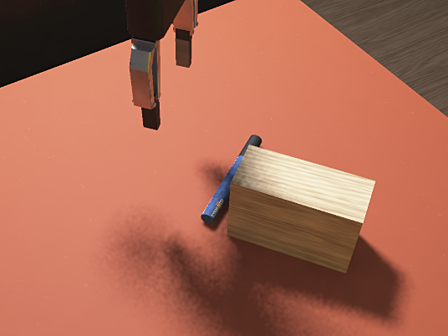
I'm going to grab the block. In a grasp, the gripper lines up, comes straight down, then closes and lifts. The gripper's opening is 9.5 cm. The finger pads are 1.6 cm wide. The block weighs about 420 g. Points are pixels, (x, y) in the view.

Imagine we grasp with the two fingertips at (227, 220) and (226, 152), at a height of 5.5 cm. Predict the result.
A finger catches its edge, and pushes it aside.
